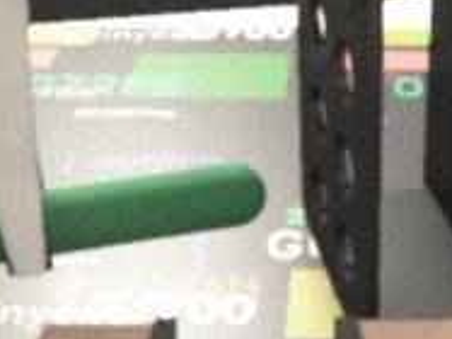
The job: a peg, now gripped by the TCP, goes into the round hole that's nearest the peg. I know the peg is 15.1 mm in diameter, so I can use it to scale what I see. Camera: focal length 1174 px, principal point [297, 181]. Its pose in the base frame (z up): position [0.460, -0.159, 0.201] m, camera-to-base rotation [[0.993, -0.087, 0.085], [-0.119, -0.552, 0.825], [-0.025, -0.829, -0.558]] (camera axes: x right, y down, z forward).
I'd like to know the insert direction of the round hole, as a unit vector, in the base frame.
[0.99, 0.11, 0.00]
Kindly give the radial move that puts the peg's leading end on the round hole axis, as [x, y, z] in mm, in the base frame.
[0.0, 0.0, 3.4]
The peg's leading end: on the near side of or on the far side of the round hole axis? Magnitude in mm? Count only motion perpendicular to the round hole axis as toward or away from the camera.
Hard to tell from this view: somewhere between 7 mm to the near side and 4 mm to the far side. I'd look again from closer, or from another side.
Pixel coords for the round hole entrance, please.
[343, 166]
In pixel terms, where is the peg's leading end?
[265, 190]
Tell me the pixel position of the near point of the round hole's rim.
[350, 165]
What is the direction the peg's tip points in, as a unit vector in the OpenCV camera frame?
[0.97, -0.15, 0.17]
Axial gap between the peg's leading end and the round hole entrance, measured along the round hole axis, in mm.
19 mm
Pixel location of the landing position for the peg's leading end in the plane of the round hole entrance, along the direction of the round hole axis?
[343, 178]
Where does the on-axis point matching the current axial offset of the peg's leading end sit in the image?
[264, 178]
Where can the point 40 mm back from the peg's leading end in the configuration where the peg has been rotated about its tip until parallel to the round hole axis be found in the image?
[94, 216]
